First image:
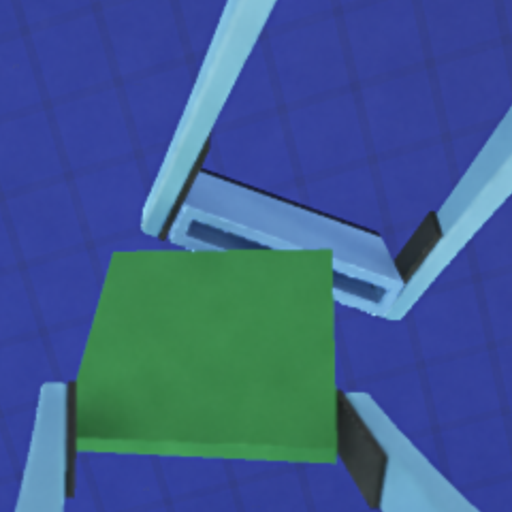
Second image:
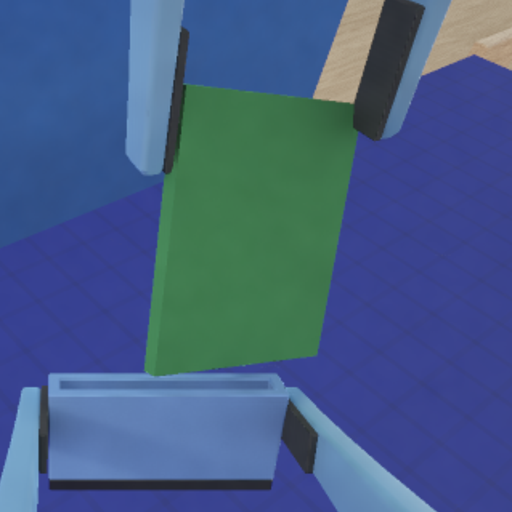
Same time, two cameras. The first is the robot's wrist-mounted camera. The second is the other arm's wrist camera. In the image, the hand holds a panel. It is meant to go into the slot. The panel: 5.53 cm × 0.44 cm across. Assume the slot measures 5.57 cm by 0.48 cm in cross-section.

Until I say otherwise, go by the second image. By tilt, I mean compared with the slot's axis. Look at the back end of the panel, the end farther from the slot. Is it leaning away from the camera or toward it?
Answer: Away
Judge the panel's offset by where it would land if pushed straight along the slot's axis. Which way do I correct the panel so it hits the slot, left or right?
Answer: left
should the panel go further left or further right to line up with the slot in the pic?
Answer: further left
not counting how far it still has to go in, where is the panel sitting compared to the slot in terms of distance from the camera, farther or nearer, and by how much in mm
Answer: farther, 7 mm
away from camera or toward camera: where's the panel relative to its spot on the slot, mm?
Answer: away from camera, 7 mm
